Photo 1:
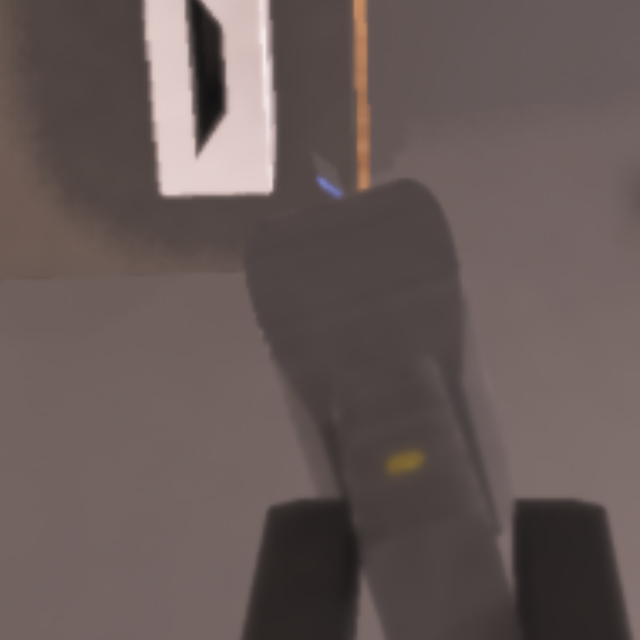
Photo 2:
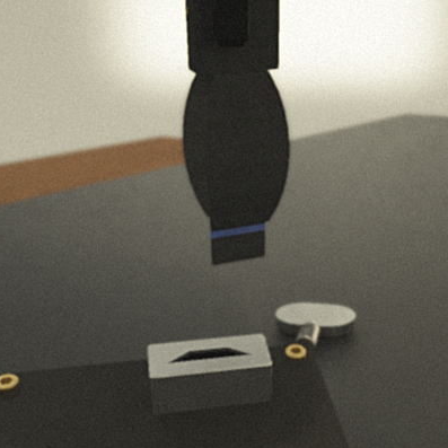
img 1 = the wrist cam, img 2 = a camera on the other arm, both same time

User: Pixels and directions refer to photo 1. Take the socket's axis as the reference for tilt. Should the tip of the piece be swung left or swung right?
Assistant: It should be swung right.
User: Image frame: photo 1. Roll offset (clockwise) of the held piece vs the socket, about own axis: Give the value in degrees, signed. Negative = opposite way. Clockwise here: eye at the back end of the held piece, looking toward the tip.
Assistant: -13
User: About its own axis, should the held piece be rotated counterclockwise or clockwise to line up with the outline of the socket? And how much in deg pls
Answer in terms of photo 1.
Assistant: Clockwise, 13 deg
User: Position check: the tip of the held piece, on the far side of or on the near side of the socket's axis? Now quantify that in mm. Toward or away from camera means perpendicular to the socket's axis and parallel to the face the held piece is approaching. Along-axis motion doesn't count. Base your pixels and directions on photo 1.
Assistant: Far side, 6.8 mm
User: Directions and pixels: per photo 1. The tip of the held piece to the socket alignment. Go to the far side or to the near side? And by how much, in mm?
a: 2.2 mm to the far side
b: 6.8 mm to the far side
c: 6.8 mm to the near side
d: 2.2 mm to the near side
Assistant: c
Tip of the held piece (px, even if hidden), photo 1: (338, 209)
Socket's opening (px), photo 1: (207, 70)
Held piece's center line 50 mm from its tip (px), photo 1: (428, 537)
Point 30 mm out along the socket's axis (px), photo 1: (178, 175)
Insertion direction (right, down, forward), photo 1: [-0.08, -0.36, 0.93]
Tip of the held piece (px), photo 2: (237, 259)
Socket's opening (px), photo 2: (209, 353)
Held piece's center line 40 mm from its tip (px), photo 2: (234, 89)
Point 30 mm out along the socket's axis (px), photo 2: (204, 245)
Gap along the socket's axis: 17.6 mm
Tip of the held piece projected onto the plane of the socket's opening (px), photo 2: (237, 318)
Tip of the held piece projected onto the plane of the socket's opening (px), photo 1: (336, 146)
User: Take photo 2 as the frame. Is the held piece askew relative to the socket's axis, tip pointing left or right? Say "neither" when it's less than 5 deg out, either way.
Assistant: neither
